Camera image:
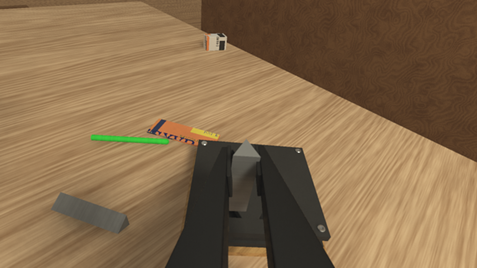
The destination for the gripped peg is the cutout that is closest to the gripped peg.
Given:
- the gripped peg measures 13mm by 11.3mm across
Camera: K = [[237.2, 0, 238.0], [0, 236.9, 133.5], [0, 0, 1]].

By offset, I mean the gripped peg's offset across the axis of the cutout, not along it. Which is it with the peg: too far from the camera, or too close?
Too close to the camera, 5.2 mm.
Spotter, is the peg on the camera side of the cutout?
Yes
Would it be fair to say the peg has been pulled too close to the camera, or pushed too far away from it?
pulled
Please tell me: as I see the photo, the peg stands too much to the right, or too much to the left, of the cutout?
Too much to the right
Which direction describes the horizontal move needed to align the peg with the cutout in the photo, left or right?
Left
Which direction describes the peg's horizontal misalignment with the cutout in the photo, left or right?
Right
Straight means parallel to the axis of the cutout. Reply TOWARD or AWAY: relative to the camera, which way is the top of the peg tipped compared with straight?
TOWARD
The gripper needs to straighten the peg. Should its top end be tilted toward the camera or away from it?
away
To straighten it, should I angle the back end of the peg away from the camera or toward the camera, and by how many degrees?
Away from the camera, 6 degrees
